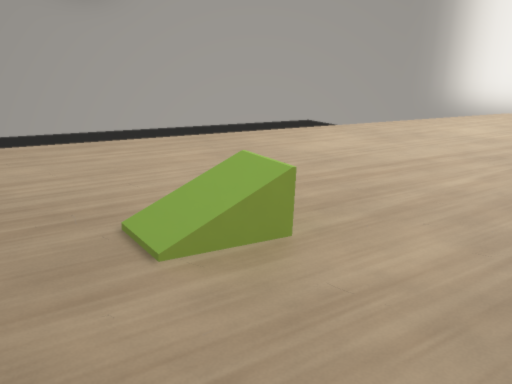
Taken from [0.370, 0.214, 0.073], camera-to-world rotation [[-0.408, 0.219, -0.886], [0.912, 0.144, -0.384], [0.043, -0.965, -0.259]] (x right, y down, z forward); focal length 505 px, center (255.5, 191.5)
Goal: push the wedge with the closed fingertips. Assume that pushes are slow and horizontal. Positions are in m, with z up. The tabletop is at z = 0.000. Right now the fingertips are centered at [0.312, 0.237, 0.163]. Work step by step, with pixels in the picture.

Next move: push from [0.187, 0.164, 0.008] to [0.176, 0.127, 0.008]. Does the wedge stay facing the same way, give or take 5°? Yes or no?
Center of mass: [224, 206]
Path: [323, 231] to [248, 209]
Looking along the push, its line passes 0.010 m right of the center of mass.
Pushing on the right turns it counterclockwise.
Answer: No
